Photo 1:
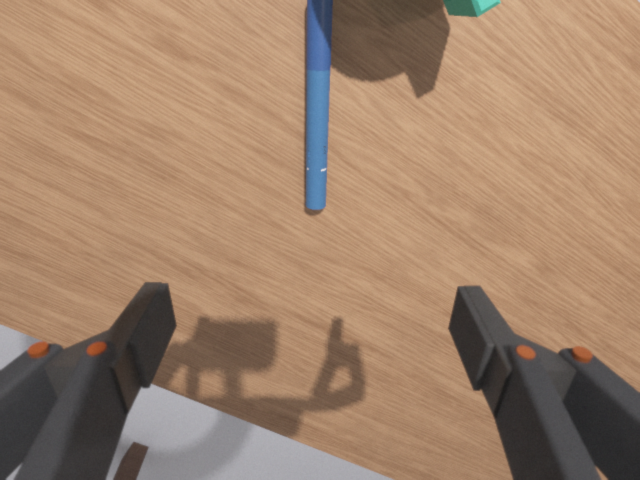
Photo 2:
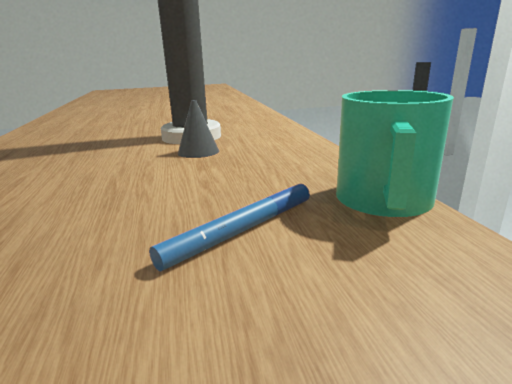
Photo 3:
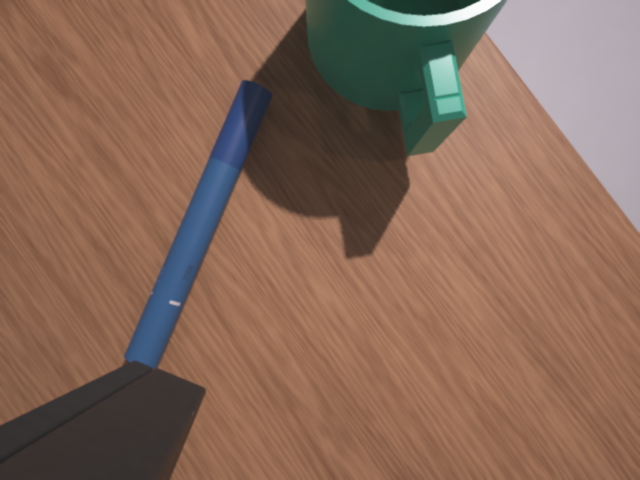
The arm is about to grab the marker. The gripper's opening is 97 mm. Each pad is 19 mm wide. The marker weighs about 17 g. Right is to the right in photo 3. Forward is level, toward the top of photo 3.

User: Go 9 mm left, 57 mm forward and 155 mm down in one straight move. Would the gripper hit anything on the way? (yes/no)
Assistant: no
